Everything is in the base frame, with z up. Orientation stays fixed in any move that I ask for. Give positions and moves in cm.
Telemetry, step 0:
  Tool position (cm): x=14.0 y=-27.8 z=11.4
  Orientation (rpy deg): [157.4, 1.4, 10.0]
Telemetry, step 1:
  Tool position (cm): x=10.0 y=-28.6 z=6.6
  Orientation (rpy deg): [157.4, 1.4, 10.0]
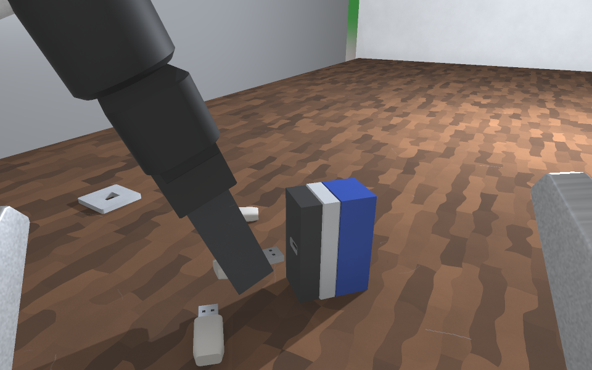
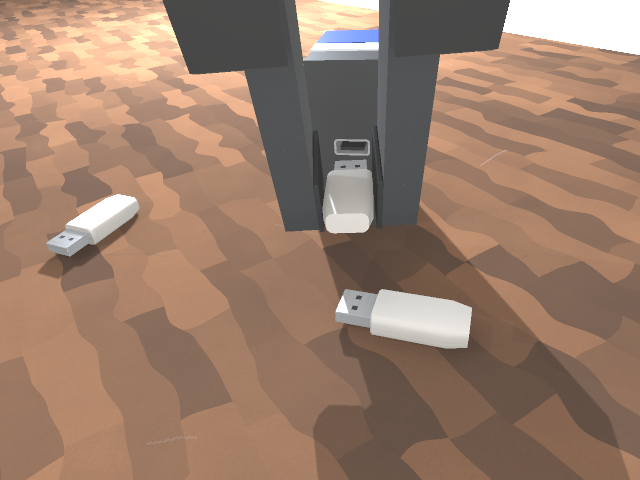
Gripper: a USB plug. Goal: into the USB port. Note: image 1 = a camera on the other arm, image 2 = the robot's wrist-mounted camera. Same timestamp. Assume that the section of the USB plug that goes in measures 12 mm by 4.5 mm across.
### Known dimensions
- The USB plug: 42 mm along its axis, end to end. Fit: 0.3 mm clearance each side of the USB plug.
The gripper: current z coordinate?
6.6
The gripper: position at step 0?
x=14.0 y=-27.8 z=11.4
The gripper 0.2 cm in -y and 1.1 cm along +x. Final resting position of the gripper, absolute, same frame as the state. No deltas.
x=11.1 y=-28.8 z=6.6
